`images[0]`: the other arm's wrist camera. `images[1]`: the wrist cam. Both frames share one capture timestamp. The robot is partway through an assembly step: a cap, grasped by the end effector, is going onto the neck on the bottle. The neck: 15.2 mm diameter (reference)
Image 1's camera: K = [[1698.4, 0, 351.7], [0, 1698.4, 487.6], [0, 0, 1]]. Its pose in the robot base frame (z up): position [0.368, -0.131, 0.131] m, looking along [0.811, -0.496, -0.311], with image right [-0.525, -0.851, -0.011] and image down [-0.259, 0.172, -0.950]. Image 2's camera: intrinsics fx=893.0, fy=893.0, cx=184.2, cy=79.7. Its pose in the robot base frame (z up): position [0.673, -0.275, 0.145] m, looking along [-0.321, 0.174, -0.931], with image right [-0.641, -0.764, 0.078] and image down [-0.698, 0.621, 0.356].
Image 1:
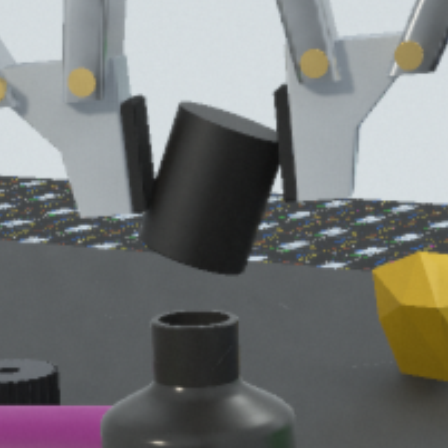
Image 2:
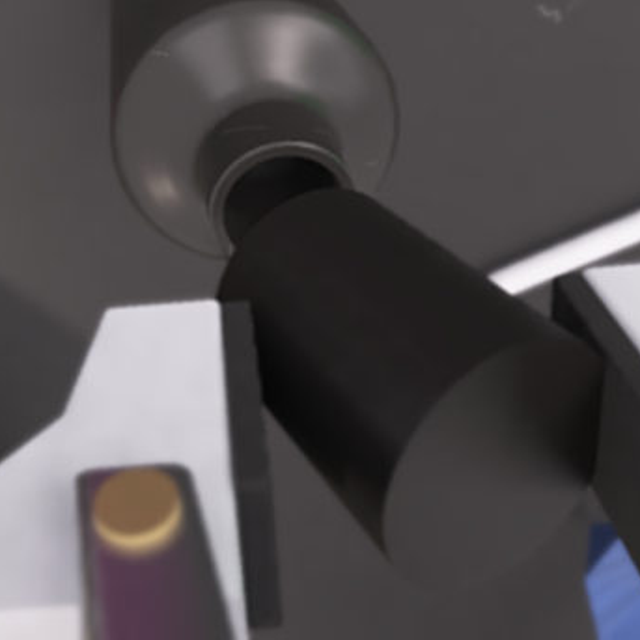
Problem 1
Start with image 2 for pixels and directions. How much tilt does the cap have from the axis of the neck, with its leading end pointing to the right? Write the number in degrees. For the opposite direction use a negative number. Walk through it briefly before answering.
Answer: Leading end at (310, 287)
20 mm back along its center line: (466, 432)
If it were straight, that would be at (372, 459)
The difference has a component of 99.1 px to the right
At about 14.92 px/mm, that's 99.1 / 14.92 = 6.6 mm
Its tail end leans asin(6.6 / 20) = 19° that way, so its leading end points to the left
=> -19
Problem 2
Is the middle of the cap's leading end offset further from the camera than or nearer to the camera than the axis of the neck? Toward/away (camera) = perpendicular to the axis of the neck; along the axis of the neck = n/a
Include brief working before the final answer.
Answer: Image 2: leading end at (310, 287), neck at (285, 212)
Image 1: leading end at (191, 254), neck at (194, 318)
Let g be the gap along the axis, d the offset away from image 2's camera, and s the offset to the right in image 2
s ≈ -0.2 mm
In image 2 it looks 6.8 mm out along the axis: 0.52 g + 0.86 d = 6.8
In image 1 it looks 10.9 mm out along the axis: 0.98 g - 0.21 d + 0.02 s = 10.9
Solving: g = 11.4 mm, d = 1.0 mm
=> Further
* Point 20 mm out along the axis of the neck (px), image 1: (189, 202)
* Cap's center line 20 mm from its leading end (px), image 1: (227, 142)
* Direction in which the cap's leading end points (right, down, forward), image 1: [-0.33, 0.89, 0.31]
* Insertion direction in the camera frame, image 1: [0.01, 0.95, 0.31]
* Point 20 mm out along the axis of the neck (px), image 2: (331, 338)
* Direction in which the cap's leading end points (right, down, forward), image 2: [-0.41, -0.29, 0.86]
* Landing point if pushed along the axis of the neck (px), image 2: (286, 221)
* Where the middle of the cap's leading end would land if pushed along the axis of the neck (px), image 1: (193, 319)
